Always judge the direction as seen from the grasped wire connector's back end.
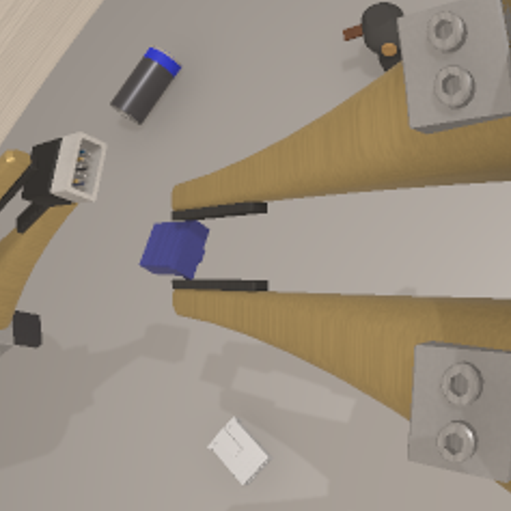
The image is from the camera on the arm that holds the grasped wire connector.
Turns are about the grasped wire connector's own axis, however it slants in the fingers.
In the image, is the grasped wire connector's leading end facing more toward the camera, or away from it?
Away

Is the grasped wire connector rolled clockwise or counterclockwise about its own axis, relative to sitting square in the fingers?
Clockwise

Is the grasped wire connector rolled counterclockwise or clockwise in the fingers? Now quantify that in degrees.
Clockwise, 25°
